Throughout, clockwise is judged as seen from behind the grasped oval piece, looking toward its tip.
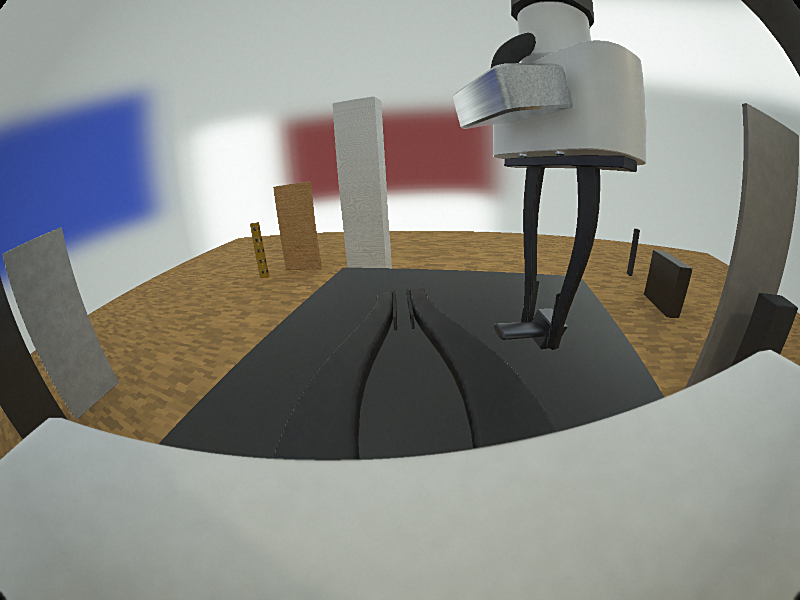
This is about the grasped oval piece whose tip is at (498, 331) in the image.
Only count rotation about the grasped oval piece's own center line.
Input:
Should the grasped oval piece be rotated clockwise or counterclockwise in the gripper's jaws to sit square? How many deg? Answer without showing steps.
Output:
16 degrees clockwise
